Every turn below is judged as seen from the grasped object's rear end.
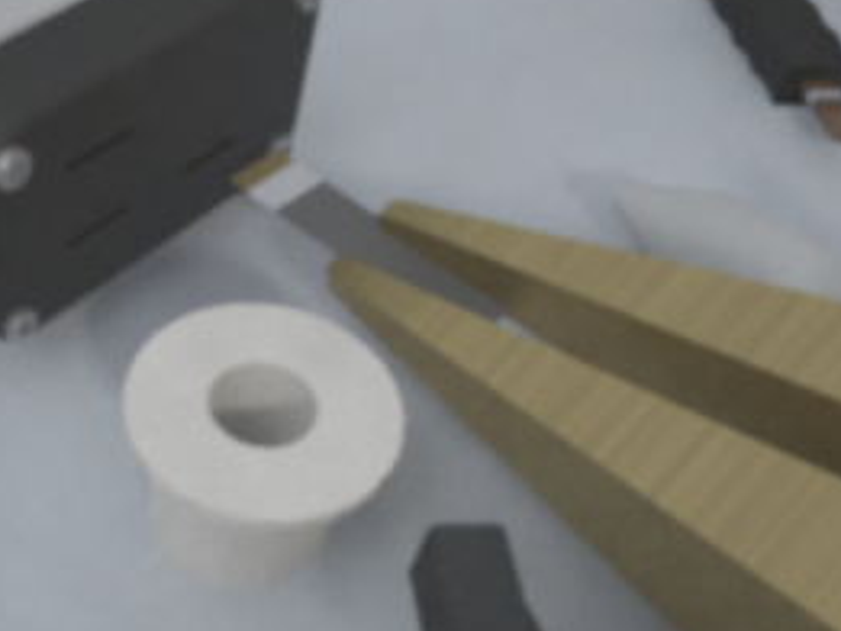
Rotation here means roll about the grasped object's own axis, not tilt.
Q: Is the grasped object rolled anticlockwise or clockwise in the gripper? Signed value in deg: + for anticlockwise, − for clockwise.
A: -18
